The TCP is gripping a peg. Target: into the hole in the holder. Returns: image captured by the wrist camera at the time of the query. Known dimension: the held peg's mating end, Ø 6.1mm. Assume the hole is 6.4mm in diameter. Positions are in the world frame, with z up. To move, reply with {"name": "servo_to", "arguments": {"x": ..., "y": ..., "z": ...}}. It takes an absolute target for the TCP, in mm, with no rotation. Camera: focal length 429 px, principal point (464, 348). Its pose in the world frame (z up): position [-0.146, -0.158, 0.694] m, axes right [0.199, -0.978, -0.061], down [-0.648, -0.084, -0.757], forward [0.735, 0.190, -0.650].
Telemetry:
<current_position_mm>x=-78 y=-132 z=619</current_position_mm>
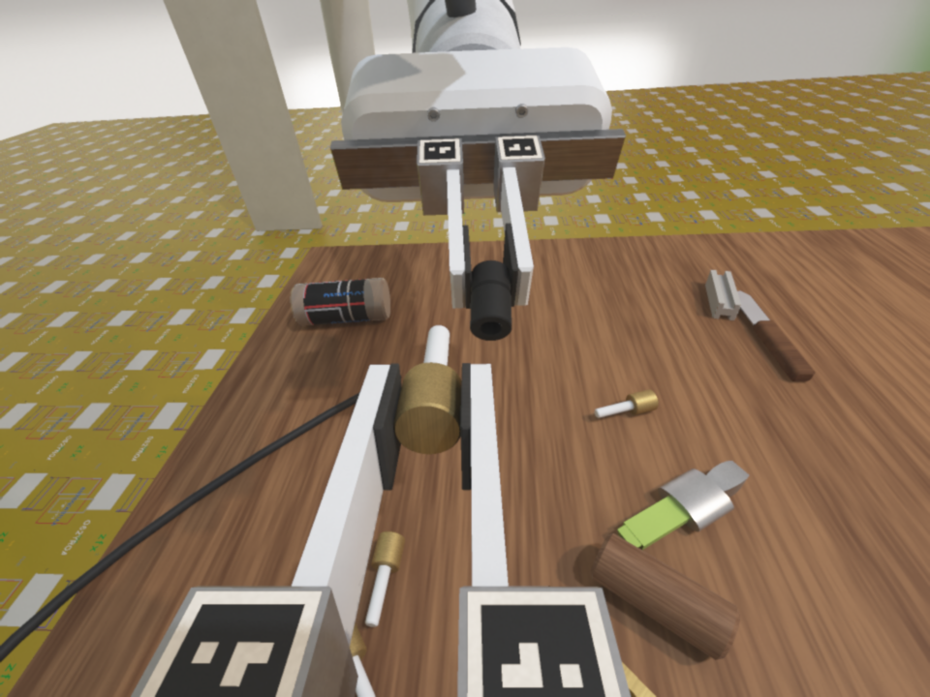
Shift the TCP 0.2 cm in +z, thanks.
{"name": "servo_to", "arguments": {"x": -78, "y": -132, "z": 621}}
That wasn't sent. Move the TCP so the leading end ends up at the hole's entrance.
{"name": "servo_to", "arguments": {"x": -74, "y": -147, "z": 619}}
